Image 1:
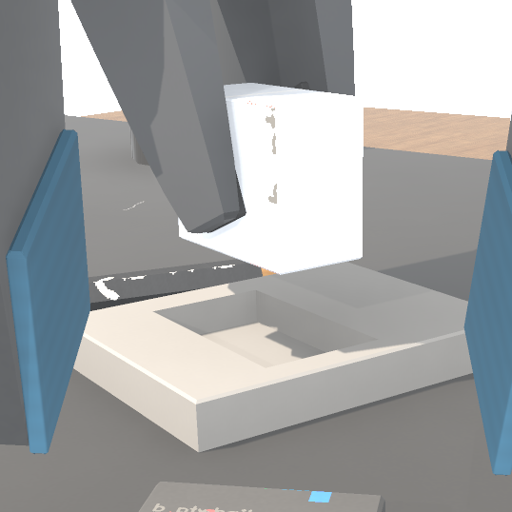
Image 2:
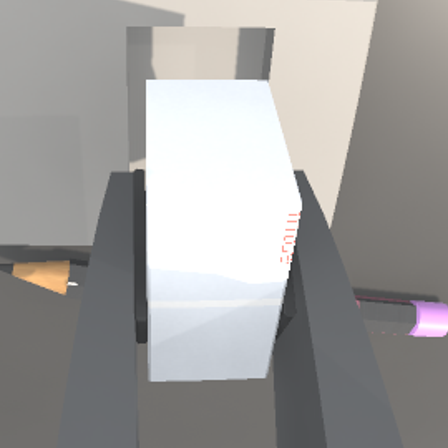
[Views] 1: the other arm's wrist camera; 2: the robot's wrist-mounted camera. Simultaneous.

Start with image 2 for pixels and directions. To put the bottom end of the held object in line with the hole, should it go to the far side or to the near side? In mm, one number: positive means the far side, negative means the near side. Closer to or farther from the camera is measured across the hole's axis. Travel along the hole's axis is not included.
3.1

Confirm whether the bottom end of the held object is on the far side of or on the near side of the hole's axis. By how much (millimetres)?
near side, 3.1 mm

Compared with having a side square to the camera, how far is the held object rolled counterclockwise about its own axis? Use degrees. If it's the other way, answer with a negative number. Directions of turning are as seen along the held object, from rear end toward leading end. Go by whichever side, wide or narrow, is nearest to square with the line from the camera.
-7.6

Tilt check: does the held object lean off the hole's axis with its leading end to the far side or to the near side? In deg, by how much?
far side, 0.1 degrees

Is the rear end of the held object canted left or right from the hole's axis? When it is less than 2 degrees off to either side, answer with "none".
none
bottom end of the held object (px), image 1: [266, 248]
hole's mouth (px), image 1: [260, 324]
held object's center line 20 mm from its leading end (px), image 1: [264, 149]
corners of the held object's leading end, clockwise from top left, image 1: [182, 238], [256, 225], [359, 258], [280, 274]
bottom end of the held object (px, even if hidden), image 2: [201, 172]
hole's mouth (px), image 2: [196, 130]
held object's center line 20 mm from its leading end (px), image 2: [210, 253]
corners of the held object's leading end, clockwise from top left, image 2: [148, 80], [264, 81], [244, 246], [148, 248]
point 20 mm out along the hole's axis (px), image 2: [203, 196]
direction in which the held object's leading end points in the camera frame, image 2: [-0.07, -0.60, 0.80]
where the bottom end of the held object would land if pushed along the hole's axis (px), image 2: [194, 117]
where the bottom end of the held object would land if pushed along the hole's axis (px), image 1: [269, 328]

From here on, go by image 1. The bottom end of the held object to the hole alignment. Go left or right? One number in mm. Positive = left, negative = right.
1.9

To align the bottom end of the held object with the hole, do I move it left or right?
left
